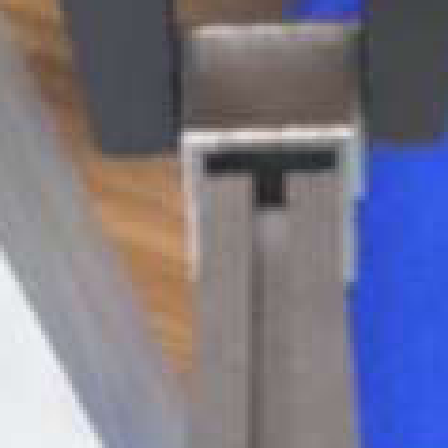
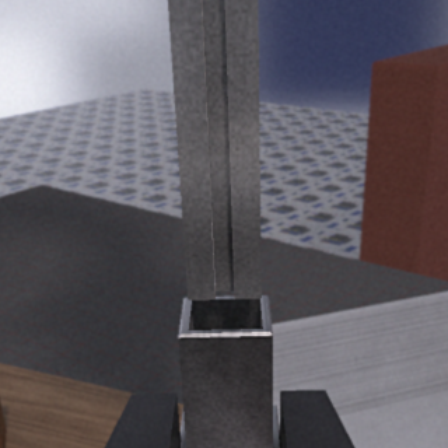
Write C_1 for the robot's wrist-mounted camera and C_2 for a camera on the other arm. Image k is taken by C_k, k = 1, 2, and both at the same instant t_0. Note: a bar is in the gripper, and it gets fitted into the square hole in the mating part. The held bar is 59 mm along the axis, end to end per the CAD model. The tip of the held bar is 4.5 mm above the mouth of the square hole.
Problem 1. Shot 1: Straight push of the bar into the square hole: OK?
Yes. It's lined up and straight, so push it straight in.
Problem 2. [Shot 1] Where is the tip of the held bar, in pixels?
(271, 235)
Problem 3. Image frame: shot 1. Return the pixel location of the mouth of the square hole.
(271, 211)
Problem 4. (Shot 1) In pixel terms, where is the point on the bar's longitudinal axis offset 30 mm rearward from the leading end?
(273, 428)
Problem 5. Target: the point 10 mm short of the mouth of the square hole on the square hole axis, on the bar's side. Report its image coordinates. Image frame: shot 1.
(271, 265)
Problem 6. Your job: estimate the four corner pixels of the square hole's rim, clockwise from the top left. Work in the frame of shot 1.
(201, 152), (336, 147), (338, 269), (208, 274)
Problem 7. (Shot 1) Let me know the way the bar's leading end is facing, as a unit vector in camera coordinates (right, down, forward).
[0.01, -0.50, 0.87]
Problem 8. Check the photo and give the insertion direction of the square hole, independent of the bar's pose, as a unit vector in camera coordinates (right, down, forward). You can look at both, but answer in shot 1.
[0.01, -0.50, 0.86]
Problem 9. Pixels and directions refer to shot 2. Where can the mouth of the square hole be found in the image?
(225, 313)
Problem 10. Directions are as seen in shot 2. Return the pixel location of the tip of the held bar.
(225, 284)
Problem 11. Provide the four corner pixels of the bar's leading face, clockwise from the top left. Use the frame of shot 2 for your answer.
(191, 272), (259, 270), (261, 298), (188, 300)
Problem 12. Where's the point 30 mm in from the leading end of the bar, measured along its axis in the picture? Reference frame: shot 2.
(216, 55)
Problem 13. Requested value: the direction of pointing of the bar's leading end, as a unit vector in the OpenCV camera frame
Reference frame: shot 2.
[0.02, 0.86, 0.51]
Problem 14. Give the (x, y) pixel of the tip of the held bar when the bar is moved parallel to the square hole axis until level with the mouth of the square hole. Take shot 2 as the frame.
(226, 313)
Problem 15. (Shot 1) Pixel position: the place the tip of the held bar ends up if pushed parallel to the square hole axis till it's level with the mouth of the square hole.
(271, 212)
